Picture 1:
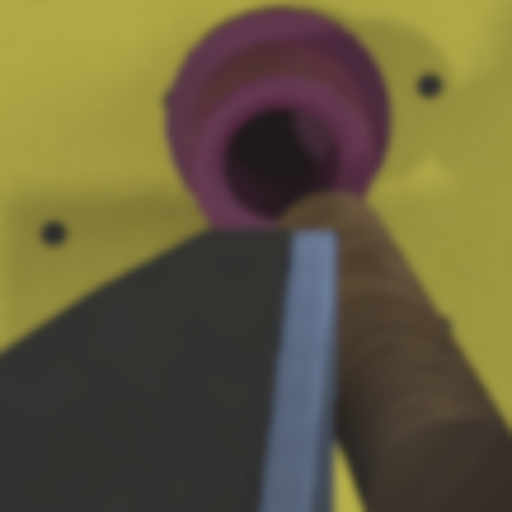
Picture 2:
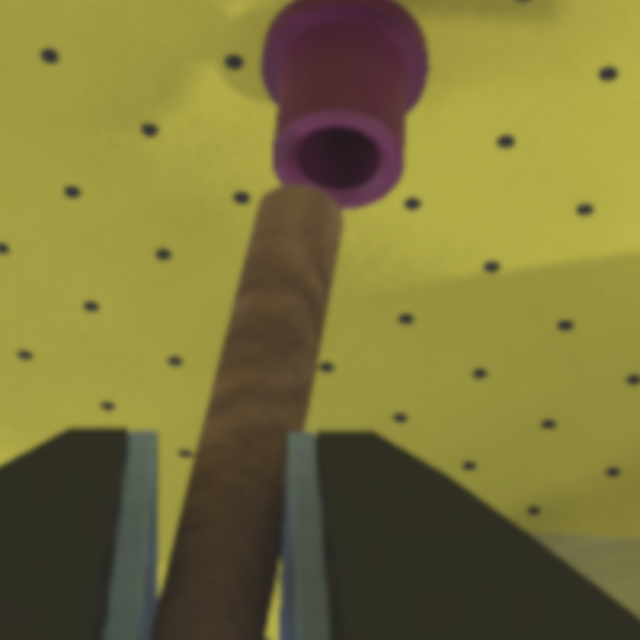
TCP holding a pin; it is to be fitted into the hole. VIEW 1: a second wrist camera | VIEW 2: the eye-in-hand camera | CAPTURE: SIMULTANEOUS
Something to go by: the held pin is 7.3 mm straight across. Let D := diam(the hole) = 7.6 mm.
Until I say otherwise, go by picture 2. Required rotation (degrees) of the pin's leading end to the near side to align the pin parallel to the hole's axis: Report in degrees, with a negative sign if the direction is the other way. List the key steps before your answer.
If it were straight, the pin would be seen about 44° from end-on
It's seen about 46° from end-on
Its back end leans 46 - 44 = 2° to the far side, so its leading end points to the near side
Final answer: -2
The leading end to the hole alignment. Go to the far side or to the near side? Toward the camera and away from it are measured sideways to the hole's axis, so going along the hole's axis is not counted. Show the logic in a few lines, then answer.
Picture 2: leading end at [300, 216], hole at [337, 164]
Picture 1: leading end at [330, 251], hole at [281, 167]
Let g be the gap along the axis, d the offset away from picture 2's camera, and s the offset to the right in picture 2
s ≈ -2.8 mm
In picture 2 it looks 4.5 mm out along the axis: 0.67 g + 0.74 d + 0.01 s = 4.5
In picture 1 it looks 5.2 mm out along the axis: 0.24 g - 0.97 d - 0.06 s = 5.2
Solving: g = 9.8 mm, d = -2.8 mm
Final answer: Far side
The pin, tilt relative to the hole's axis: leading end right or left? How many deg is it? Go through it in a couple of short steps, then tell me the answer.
Leading end at [300, 216]
30 mm back along its center line: [232, 526]
If it were straight, that would be at [271, 525]
The difference has a component of 39.4 px left
At about 14.82 px/mm, that's 39.4 / 14.82 = 2.7 mm
Its back end leans asin(2.7 / 30) = 5° that way, so its leading end points right
Final answer: Right, 5°
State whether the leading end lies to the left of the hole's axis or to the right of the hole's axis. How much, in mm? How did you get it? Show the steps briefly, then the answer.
Leading end at [300, 216], hole at [337, 164]
Gap along the axis ≈ 9.9 mm
Pushed straight in, it lands at [307, 138]
Its miss has a component of 32.1 px left
Scale that way ≈ 11.41 px/mm
Offset = 32.1 / 11.41 = 2.8 mm
Final answer: Left, 2.8 mm
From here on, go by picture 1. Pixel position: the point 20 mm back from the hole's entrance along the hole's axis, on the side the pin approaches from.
[286, 253]
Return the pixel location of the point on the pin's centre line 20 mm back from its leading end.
[378, 349]
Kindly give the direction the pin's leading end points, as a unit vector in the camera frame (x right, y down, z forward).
[-0.23, -0.10, 0.97]
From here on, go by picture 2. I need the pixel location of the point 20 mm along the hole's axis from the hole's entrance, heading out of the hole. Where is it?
[325, 334]
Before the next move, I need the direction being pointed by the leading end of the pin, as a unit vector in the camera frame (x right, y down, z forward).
[0.14, -0.70, 0.70]
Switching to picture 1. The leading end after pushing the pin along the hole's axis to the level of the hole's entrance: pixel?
[325, 209]
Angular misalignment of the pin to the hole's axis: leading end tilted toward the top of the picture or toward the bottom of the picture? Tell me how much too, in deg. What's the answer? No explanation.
Down, 1°
